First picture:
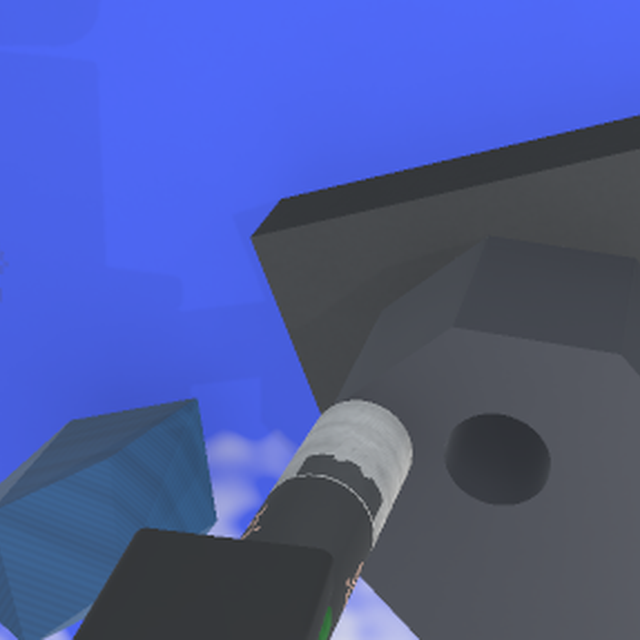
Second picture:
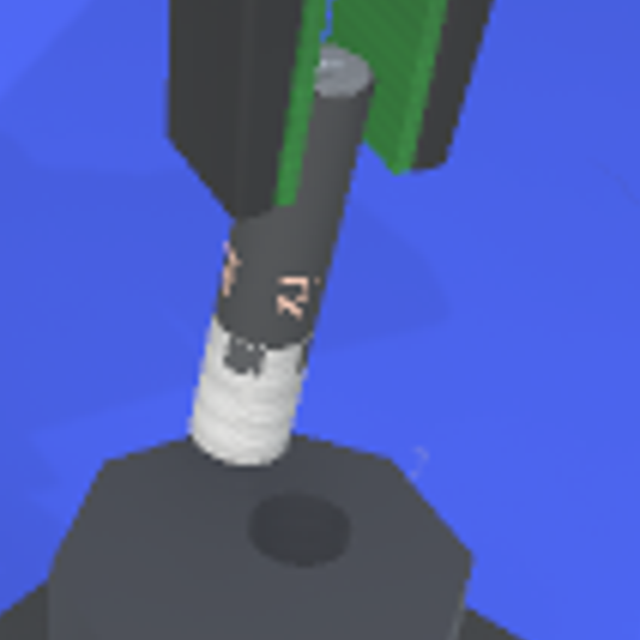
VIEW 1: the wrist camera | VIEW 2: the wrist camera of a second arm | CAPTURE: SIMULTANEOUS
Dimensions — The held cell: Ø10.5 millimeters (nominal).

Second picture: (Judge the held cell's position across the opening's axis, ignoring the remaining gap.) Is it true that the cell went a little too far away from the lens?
Yes
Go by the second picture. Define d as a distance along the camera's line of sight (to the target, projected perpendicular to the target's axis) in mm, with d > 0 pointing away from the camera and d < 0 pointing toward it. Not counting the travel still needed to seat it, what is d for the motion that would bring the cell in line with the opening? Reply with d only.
-11.3
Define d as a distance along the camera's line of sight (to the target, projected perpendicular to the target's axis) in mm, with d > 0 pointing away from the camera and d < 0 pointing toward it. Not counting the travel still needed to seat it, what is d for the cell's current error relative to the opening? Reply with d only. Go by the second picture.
11.3
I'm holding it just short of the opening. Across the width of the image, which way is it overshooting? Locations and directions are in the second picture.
To the left.
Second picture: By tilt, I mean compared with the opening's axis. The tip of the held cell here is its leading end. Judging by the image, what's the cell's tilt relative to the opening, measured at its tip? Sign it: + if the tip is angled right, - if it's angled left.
-5°
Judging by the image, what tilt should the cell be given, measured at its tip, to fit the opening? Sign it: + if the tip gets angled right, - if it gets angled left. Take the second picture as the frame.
5°
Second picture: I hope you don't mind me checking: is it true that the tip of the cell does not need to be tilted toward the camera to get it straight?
Yes
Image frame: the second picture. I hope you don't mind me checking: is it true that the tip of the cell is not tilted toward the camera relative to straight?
No
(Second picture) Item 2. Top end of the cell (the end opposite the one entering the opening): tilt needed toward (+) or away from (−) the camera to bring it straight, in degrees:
4°
